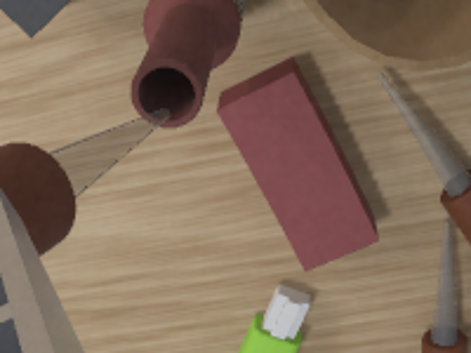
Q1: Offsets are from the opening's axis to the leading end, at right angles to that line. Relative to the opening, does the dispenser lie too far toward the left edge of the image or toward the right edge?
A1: It lies too far toward the right edge.
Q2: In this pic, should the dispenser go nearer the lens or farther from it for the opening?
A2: Nearer
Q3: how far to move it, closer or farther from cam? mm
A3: closer, 1.1 mm
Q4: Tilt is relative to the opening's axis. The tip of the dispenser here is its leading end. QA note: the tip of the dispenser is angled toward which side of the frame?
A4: Right
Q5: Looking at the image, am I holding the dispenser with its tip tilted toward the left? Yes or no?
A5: No
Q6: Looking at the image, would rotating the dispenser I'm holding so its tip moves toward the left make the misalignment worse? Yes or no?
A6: No
